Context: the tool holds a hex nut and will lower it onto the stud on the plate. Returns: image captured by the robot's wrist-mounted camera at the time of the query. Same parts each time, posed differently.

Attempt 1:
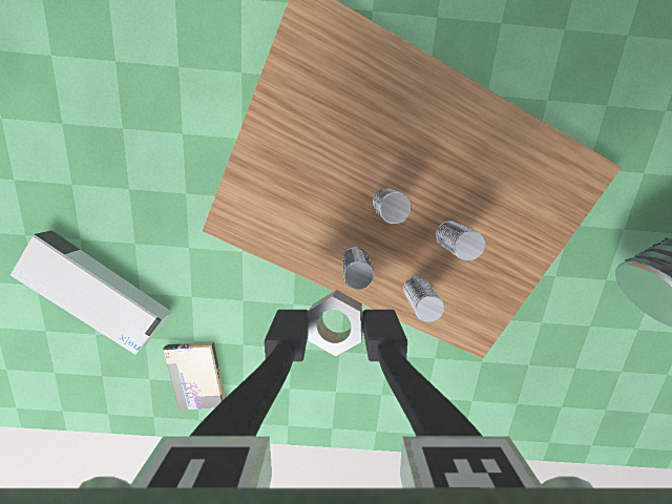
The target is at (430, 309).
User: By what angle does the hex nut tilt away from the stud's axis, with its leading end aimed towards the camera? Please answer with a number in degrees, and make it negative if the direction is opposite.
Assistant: -11

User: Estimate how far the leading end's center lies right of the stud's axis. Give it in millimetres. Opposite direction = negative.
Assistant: -29.4

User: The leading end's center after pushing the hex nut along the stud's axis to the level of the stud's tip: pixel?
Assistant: (338, 314)

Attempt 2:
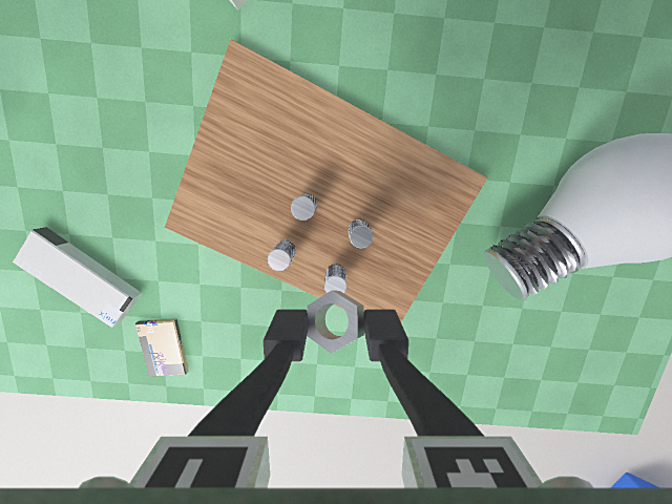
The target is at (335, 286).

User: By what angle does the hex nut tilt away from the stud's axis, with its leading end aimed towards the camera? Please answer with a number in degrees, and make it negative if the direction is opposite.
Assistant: -24

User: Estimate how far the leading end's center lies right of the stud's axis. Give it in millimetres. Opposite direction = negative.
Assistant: 1.6

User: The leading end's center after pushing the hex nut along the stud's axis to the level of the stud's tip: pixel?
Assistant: (339, 284)

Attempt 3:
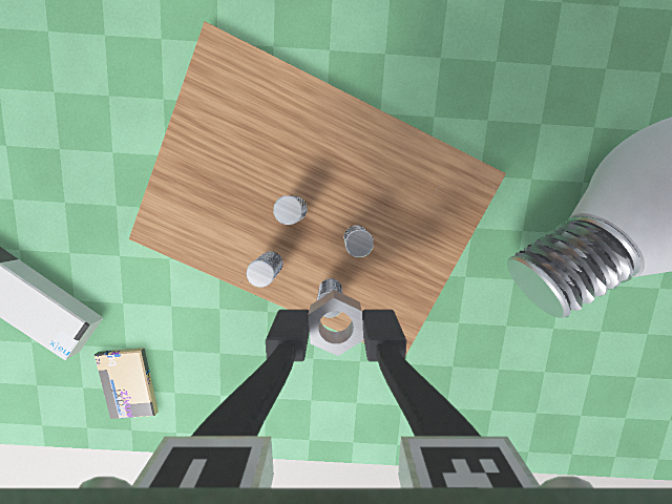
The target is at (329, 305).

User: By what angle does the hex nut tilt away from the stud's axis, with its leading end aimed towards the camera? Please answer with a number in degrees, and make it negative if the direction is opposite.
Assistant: 0

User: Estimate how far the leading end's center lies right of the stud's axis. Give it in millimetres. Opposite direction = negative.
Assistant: 2.3

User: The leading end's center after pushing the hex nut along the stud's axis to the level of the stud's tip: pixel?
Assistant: (336, 307)

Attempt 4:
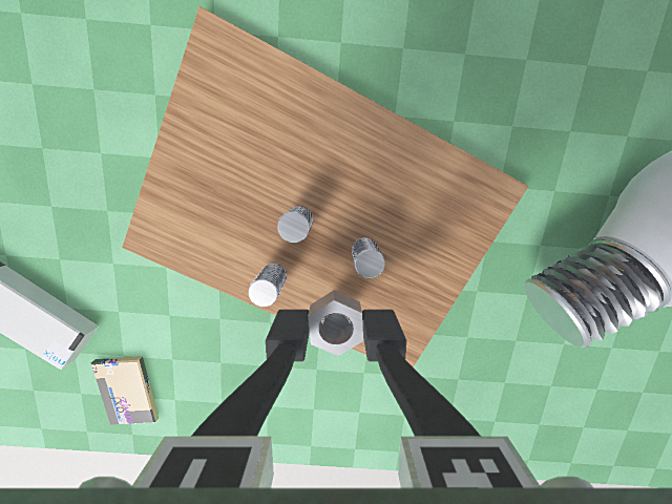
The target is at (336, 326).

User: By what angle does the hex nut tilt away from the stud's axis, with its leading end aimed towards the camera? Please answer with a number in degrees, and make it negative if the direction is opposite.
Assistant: 0

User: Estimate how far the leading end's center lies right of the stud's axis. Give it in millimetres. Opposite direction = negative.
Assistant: -0.1

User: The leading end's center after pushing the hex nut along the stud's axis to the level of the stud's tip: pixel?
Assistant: (336, 313)

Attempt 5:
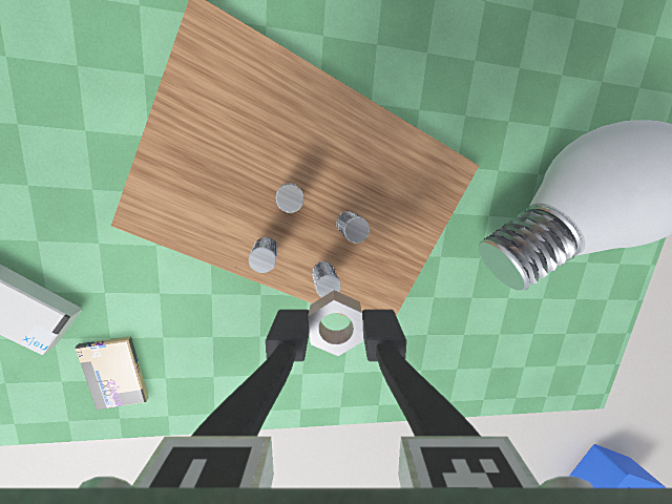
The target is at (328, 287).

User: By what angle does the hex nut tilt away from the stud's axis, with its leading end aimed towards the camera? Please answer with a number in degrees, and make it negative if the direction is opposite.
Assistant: -3

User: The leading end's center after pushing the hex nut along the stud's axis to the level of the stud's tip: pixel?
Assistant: (328, 294)

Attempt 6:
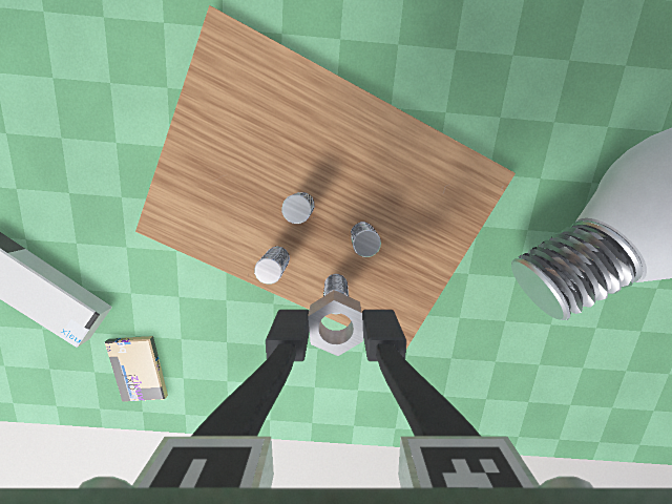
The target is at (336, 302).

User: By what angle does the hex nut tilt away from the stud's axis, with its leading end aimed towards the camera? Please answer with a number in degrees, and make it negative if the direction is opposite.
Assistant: 0

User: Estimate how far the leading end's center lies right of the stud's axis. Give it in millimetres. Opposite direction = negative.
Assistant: 0.0

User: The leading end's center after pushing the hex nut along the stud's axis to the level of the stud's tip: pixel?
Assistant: (336, 302)
